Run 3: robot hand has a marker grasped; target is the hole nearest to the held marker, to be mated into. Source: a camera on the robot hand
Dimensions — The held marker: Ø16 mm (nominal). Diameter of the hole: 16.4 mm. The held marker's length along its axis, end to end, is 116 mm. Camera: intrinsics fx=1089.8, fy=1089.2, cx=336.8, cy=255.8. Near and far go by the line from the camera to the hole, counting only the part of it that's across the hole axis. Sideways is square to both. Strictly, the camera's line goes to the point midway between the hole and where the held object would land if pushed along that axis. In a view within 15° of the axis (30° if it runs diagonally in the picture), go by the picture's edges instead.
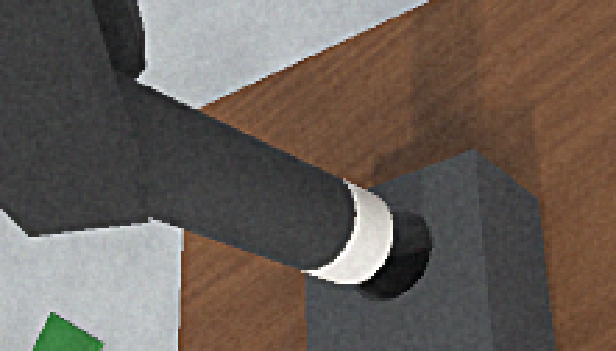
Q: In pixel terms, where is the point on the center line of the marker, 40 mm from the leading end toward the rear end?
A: (191, 171)
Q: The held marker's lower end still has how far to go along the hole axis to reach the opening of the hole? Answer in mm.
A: 8.9 mm
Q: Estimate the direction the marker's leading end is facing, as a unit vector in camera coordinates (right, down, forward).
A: [0.58, 0.22, 0.78]
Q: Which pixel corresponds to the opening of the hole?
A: (389, 252)
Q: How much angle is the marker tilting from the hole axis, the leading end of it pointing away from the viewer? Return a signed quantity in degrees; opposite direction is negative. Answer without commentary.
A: 4.5
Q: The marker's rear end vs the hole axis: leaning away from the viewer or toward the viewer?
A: Toward
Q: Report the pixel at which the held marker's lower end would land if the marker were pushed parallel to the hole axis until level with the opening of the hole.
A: (386, 256)
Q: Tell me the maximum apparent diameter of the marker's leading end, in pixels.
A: 83 px
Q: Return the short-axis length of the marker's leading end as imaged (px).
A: 65 px
